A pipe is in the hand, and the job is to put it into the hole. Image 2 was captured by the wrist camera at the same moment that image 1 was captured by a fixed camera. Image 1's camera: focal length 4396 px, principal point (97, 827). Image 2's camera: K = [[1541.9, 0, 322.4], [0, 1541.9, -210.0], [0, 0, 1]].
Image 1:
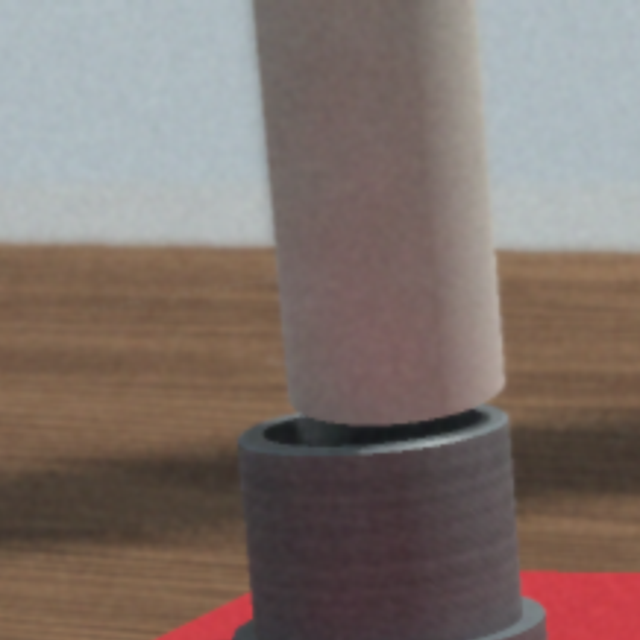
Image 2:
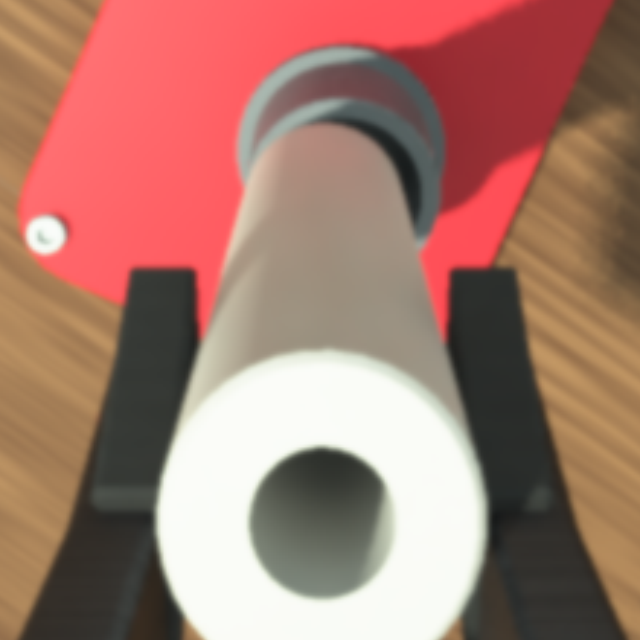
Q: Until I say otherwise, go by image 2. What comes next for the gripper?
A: Swing the pipe's back end 9° farther from the camera, pivoting on its tip. Move the pipe 2.4 mm right. Then guide it straight in.
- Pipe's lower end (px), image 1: (396, 389)
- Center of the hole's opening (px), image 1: (372, 424)
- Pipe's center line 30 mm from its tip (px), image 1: (368, 59)
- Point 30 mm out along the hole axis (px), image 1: (344, 87)
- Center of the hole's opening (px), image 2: (342, 195)
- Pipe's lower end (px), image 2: (323, 203)
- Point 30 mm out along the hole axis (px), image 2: (346, 291)
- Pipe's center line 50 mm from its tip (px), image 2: (323, 309)
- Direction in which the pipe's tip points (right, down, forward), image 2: [0.00, 0.08, 1.00]
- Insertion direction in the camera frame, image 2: [0.00, -0.07, 1.00]
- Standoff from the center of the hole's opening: 3.0 mm
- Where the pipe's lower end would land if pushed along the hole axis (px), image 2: (323, 195)
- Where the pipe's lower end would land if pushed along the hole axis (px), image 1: (399, 422)
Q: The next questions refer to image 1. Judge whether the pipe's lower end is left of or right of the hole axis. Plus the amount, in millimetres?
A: Right, 2.4 mm
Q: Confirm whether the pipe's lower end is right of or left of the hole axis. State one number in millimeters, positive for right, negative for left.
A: 2.4
